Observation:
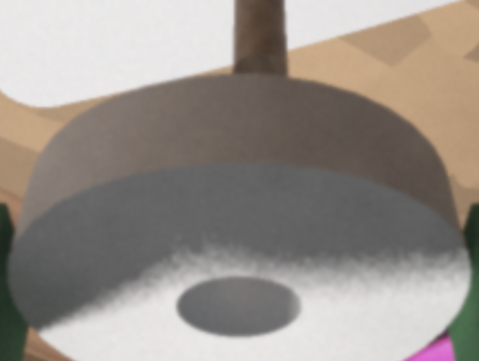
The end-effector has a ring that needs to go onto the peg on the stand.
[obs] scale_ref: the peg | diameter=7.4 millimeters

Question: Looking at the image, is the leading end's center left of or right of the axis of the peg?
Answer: Left

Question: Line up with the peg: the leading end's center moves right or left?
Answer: Right

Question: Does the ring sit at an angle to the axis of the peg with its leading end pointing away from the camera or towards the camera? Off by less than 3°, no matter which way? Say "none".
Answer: Away

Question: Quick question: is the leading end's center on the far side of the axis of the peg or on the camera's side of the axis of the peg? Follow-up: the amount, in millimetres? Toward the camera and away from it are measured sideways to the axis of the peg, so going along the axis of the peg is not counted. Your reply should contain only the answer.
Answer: 1.9 mm to the camera's side

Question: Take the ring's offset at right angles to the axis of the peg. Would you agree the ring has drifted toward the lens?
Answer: Yes
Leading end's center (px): (238, 223)
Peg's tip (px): (260, 73)
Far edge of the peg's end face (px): (260, 91)
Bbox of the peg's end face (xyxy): [232, 53, 288, 91]
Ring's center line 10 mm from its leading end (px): (238, 300)
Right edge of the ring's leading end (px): (446, 214)
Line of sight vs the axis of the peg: 48°
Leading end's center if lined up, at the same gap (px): (261, 232)
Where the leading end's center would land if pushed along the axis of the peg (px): (241, 63)
